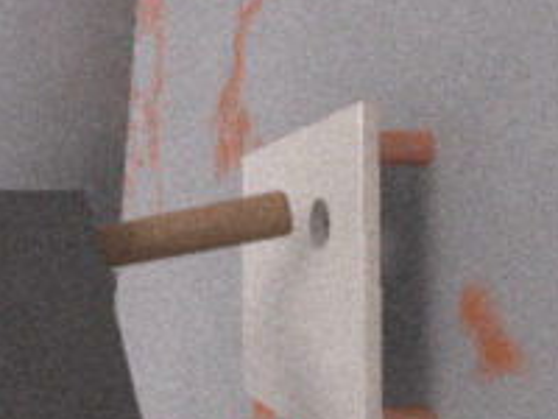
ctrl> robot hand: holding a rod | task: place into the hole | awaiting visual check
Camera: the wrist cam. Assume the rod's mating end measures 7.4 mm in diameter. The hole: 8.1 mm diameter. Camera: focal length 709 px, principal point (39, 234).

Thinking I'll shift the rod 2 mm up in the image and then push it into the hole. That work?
Not yet. That move goes the wrong way. Swing the rod's rear end 12° up in the image and 14° closer to the camera, pivoting on its tip. Move the rod 2 mm down in the image. Then guide it straight in.
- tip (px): (289, 211)
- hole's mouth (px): (319, 223)
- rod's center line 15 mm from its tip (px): (192, 230)
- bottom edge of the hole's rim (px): (319, 249)
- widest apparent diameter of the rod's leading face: 37 px
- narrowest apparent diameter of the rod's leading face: 4 px
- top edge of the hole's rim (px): (319, 197)
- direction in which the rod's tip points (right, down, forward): [0.95, -0.19, -0.25]
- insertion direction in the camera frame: [1.00, 0.00, 0.00]
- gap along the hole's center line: 5 mm
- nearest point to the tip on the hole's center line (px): (289, 223)
